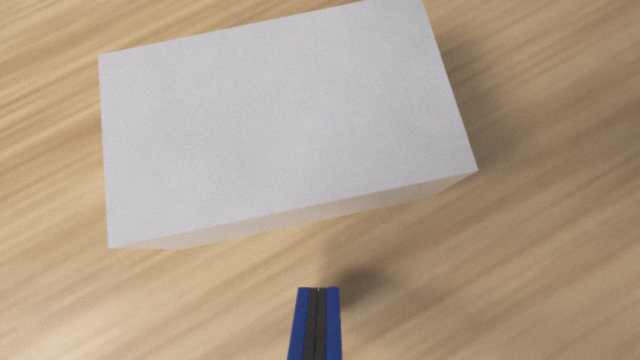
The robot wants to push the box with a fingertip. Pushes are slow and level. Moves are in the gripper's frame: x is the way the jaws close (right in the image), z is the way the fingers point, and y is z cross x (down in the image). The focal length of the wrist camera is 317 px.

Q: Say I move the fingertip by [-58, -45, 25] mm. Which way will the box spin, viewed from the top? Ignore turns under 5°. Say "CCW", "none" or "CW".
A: CW
